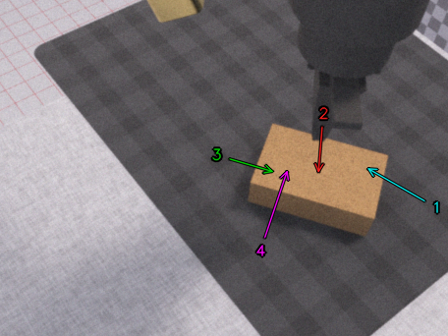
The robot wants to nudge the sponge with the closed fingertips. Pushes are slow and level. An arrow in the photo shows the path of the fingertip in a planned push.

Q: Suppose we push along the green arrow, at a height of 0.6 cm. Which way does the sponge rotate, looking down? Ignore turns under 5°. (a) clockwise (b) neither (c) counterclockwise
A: b
